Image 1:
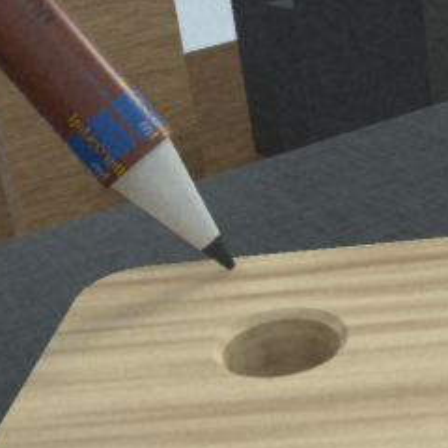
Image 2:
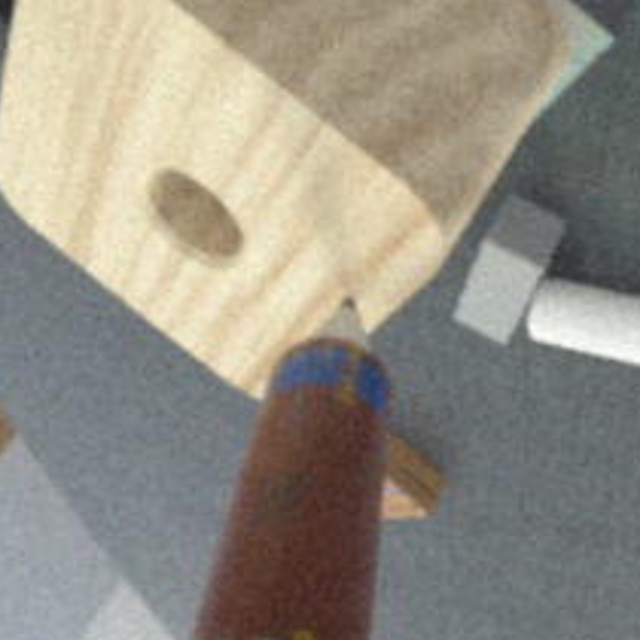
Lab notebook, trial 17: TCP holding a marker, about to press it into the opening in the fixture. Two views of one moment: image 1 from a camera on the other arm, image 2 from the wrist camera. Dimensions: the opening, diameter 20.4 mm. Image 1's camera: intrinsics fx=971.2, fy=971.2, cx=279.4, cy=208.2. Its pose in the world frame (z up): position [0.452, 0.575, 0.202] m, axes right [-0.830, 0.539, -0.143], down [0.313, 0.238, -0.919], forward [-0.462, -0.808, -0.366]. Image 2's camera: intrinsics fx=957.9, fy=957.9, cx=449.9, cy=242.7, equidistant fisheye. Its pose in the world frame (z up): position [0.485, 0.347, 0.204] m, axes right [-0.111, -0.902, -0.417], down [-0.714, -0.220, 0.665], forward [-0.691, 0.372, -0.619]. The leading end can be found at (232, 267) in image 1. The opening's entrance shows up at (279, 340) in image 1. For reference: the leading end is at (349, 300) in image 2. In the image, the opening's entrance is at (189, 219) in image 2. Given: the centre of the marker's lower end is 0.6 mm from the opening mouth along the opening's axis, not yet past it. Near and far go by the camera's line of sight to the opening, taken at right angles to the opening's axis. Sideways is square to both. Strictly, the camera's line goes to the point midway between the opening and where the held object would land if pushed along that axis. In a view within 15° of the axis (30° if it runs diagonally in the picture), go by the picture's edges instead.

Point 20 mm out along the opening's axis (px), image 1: (262, 232)
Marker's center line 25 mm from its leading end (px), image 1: (149, 172)
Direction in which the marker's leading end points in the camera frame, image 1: [0.65, 0.75, 0.12]
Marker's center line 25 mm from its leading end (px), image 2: (332, 381)
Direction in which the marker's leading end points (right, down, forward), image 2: [0.00, -0.39, 0.92]
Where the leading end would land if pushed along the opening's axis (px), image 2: (351, 298)
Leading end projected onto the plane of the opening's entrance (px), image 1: (233, 270)
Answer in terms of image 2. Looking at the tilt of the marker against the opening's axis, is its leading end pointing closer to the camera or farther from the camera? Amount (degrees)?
33° farther
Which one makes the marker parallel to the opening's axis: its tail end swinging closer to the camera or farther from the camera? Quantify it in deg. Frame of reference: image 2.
33° farther
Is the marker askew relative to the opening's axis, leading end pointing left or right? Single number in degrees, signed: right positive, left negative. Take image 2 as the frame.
-7
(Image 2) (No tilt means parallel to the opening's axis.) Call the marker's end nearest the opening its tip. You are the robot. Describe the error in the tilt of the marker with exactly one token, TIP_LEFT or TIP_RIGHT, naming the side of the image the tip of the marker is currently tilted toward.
TIP_LEFT
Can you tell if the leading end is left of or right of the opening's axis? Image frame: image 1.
Left
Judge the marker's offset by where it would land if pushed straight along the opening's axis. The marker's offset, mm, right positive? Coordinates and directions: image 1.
-6.2 mm
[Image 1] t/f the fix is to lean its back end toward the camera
true
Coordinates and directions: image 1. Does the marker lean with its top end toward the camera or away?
away
